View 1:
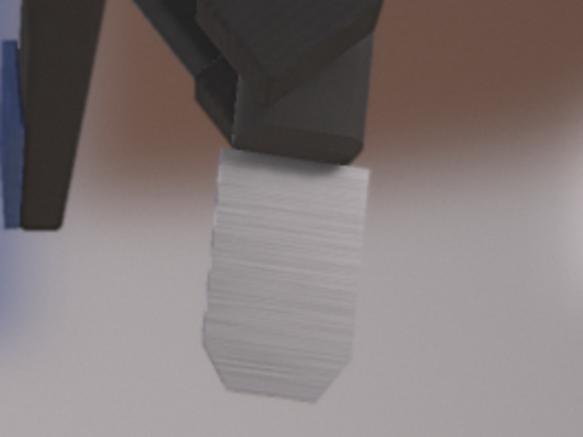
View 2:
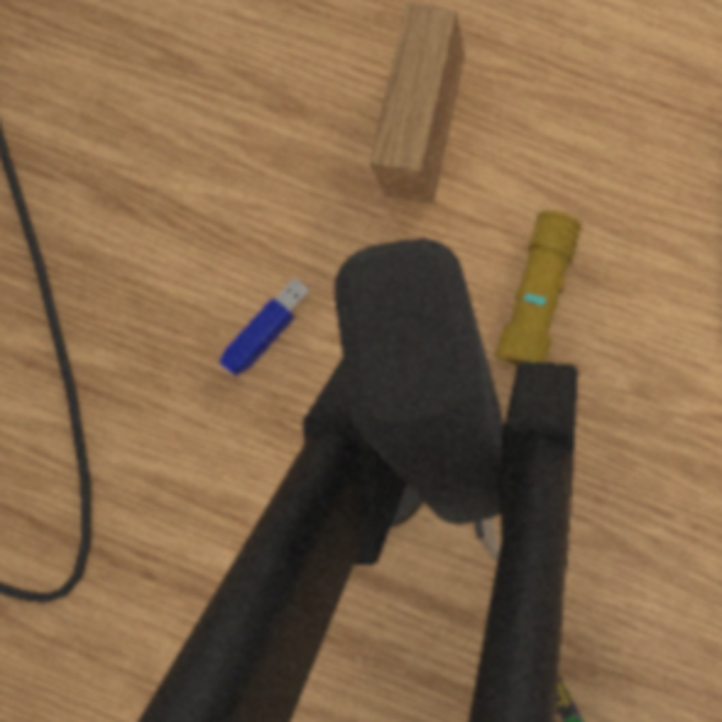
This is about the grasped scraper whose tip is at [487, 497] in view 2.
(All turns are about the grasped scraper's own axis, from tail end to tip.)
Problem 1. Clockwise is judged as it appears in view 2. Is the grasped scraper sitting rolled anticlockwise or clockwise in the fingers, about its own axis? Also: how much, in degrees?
anticlockwise, 15°

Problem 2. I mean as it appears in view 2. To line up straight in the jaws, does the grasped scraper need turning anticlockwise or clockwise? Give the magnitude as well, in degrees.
clockwise, 15°
